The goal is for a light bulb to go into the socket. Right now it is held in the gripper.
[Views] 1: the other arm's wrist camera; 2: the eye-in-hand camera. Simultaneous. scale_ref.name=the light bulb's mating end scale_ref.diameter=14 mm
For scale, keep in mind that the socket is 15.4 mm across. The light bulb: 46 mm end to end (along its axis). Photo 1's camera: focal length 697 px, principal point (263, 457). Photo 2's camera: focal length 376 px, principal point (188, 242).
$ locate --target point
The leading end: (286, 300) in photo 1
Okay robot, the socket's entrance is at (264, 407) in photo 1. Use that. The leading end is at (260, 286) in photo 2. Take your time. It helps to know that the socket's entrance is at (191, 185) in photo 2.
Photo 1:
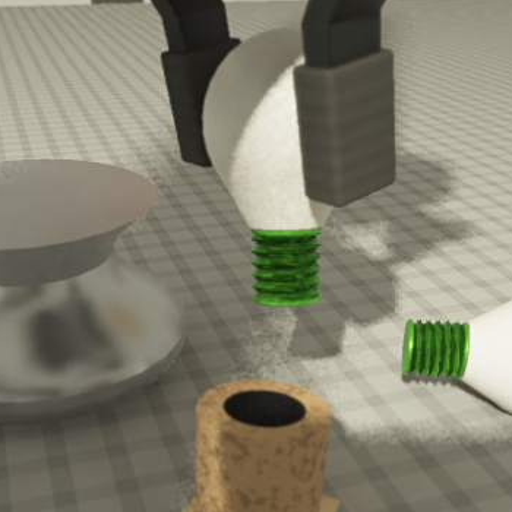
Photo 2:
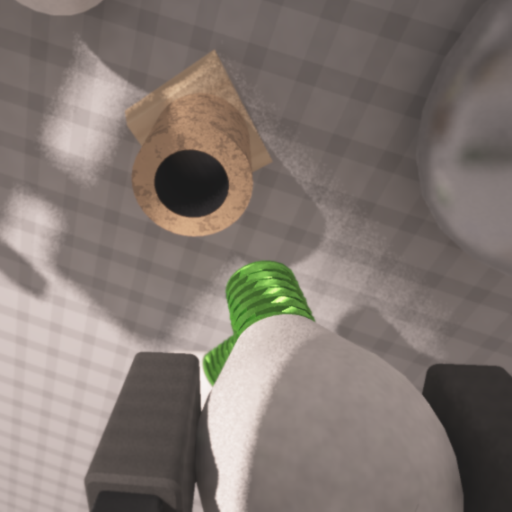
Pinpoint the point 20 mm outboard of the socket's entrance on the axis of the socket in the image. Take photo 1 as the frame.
(273, 301)
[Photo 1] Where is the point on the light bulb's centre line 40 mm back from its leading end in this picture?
(285, 71)
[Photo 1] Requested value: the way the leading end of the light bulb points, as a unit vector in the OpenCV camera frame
[0.02, 0.92, 0.39]
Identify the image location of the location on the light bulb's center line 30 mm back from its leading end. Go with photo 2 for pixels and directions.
(310, 445)
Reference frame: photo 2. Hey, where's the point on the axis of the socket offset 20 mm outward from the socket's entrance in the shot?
(179, 241)
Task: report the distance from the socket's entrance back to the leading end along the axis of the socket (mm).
14.0 mm
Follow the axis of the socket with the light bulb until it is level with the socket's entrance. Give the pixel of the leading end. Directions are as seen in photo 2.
(256, 244)
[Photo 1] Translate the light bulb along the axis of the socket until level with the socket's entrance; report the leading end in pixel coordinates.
(280, 366)
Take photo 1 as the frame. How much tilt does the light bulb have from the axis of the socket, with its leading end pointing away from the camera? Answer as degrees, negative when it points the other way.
-8
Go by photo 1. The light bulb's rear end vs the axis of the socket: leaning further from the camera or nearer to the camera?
further
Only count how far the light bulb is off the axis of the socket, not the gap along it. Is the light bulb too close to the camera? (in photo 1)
No.
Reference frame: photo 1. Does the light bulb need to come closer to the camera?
Yes.
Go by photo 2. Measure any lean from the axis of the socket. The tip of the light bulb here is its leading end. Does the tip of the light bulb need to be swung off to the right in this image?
Yes.
